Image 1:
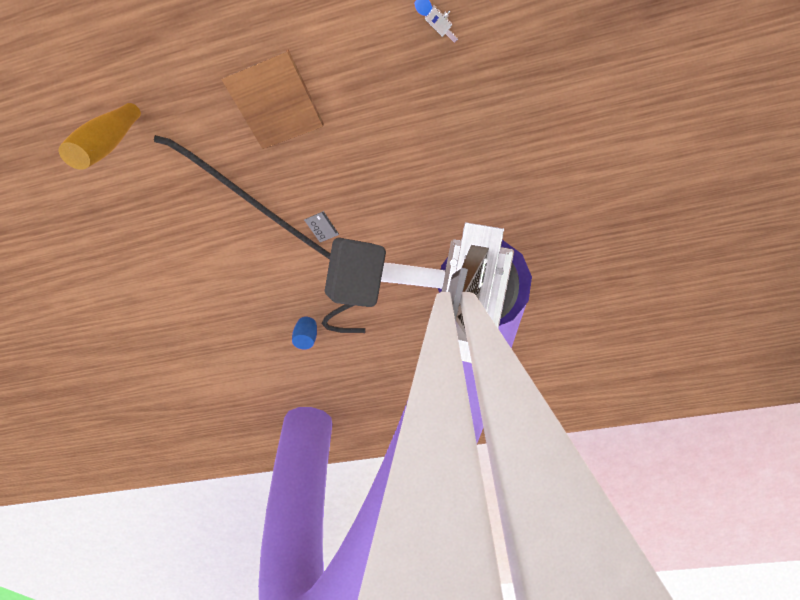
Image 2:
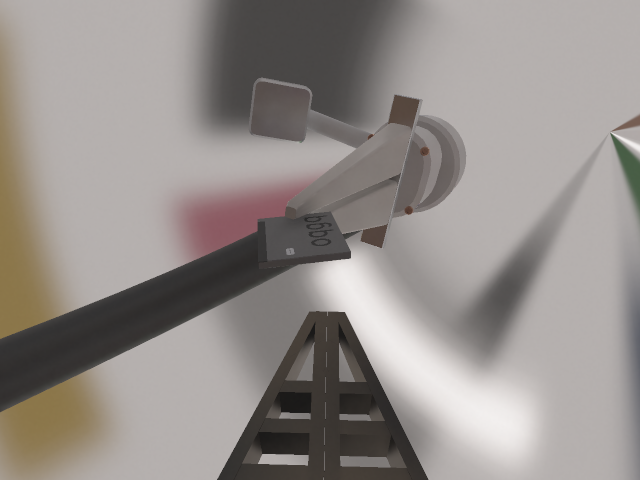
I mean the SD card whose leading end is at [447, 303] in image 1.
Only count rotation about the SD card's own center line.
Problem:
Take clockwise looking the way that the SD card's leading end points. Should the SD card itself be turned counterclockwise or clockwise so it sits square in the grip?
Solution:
Counterclockwise
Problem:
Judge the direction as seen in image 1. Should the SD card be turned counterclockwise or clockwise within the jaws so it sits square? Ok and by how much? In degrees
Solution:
Counterclockwise, 14 deg
